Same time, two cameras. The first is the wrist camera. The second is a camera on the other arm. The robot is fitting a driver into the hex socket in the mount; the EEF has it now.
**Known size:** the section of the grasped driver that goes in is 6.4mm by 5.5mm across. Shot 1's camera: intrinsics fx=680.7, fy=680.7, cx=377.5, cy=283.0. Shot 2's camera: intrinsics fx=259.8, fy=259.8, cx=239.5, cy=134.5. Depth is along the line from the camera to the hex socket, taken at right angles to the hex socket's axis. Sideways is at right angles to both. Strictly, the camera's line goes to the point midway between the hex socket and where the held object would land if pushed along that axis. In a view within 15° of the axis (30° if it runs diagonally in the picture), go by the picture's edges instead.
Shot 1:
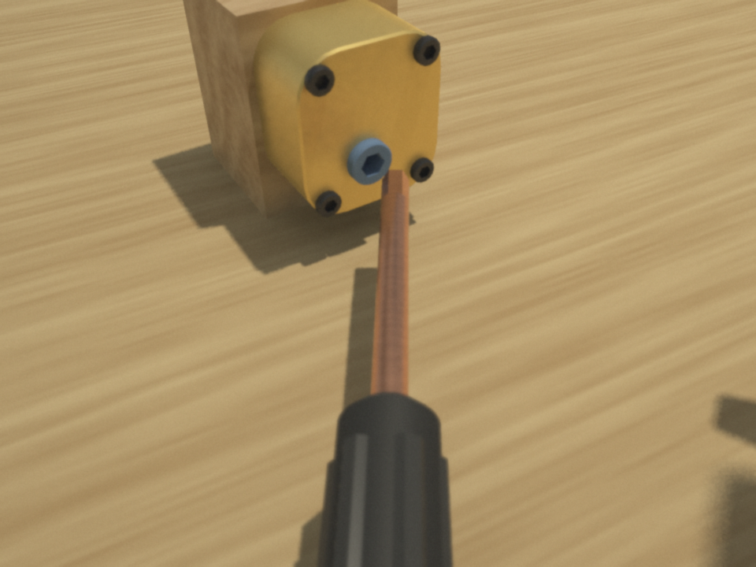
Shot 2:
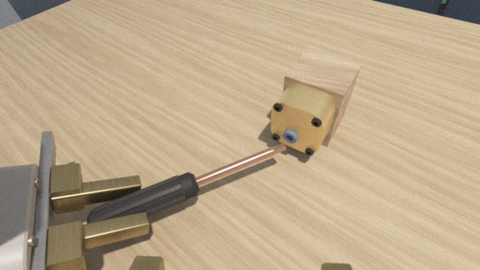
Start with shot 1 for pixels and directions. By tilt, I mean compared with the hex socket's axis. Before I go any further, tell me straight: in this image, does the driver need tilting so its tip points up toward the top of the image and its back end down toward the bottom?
No
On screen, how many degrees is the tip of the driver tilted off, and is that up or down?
26°, up
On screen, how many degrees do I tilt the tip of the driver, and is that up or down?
26°, down
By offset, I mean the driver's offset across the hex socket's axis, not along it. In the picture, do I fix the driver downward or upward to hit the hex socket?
Fix it downward in the picture.
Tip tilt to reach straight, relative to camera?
22° toward the camera.
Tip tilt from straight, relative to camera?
22° away from the camera.
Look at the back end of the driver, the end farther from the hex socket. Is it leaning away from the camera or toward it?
Toward it
